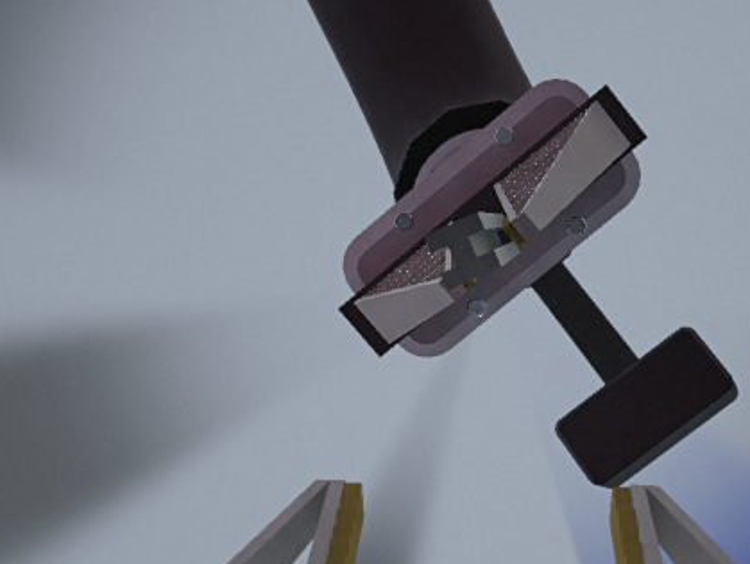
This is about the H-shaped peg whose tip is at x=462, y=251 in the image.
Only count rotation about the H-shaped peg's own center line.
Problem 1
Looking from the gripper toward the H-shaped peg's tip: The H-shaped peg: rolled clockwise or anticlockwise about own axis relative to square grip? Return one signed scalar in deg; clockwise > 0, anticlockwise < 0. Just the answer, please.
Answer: -15.4
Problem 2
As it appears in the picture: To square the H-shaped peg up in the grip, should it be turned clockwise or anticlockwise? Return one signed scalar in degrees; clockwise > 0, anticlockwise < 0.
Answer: -15.4
